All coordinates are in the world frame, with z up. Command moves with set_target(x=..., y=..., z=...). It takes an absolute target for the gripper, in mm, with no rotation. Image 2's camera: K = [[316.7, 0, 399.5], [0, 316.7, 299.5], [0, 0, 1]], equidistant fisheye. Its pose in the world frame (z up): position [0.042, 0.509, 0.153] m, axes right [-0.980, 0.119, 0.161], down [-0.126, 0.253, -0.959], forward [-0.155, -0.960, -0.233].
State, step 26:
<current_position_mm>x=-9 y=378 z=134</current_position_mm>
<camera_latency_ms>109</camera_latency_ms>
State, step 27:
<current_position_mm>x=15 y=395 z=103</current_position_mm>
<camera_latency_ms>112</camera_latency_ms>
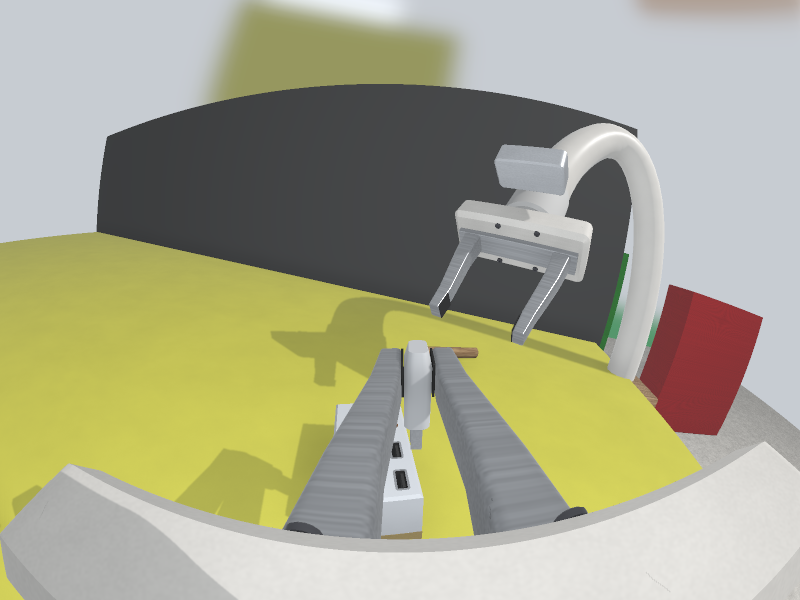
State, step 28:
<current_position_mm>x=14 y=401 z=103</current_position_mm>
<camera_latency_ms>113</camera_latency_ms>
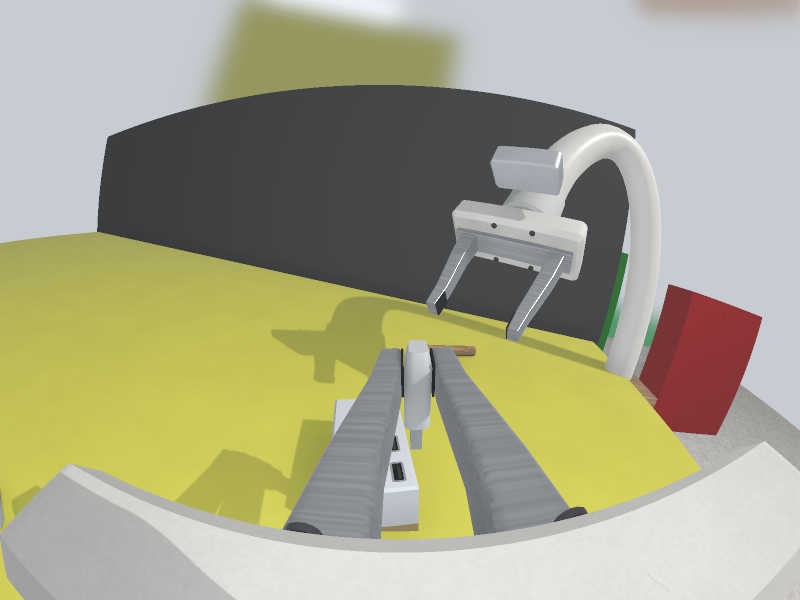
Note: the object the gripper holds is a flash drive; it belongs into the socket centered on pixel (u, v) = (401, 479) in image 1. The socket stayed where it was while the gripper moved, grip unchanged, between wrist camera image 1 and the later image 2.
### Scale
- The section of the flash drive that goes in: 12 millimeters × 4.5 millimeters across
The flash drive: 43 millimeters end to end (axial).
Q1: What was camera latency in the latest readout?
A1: 113 ms
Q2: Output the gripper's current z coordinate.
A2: 103
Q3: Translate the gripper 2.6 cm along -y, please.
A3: set_target(x=14, y=375, z=103)
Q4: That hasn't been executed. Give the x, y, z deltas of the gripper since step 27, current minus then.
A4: x=-1 y=6 z=0
